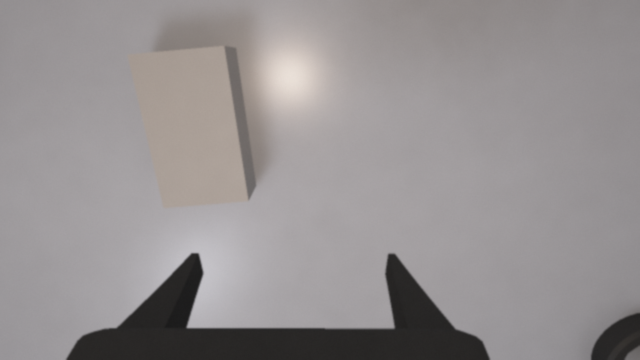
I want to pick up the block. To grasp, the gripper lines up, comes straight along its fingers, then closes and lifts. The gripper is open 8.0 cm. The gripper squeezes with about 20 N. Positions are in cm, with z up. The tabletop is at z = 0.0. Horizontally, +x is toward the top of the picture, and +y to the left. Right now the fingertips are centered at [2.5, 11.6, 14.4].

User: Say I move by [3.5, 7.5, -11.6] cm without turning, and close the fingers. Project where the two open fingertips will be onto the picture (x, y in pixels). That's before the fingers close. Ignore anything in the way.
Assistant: [139, 133] and [253, 133]

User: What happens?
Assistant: It's held firmly, and lifts cleanly.

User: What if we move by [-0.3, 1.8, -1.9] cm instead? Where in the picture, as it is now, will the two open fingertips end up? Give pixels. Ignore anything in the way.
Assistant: [176, 248] and [342, 248]

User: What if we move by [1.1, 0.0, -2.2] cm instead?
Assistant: [213, 217] and [379, 218]

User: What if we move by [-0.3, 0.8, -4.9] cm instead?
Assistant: [215, 222] and [357, 223]

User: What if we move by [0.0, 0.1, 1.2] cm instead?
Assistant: [188, 278] and [388, 279]
